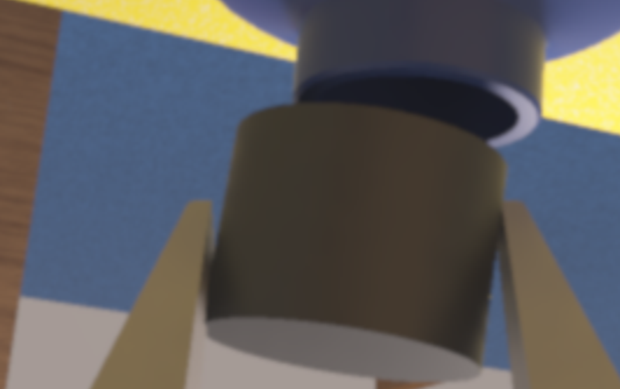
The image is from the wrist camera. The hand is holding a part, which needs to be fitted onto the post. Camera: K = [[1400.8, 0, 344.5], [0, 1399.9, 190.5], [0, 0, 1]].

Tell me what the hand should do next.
Tilt the part's rear end 4° right, pivoting on its leading end. Shift the part 5.6 mm right and 4.8 mm toward the camera. Then guide it straight on.
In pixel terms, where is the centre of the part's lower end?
[371, 151]
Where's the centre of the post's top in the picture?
[416, 114]
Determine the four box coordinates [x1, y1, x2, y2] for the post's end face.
[296, 68, 536, 153]
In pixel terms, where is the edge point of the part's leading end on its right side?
[507, 170]
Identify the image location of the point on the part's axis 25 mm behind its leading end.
[343, 333]
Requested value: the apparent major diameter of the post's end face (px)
240 px
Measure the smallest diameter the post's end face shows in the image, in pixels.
84 px
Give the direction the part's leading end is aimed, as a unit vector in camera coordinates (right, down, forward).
[0.15, -0.95, 0.27]
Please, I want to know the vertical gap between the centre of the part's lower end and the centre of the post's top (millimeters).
4.0 mm
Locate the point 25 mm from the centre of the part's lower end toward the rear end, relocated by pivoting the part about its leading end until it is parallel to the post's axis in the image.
[357, 334]
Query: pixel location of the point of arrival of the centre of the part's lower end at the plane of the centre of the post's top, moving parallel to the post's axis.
[373, 123]
